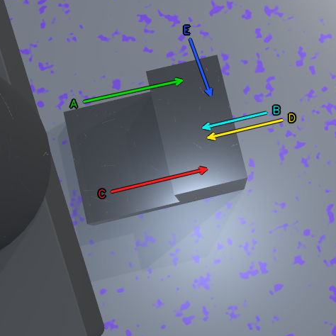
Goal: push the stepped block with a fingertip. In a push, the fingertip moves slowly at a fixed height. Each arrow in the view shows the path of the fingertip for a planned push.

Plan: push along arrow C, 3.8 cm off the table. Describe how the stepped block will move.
It slides, and turns counterclockwise by about 25° (seen from above).
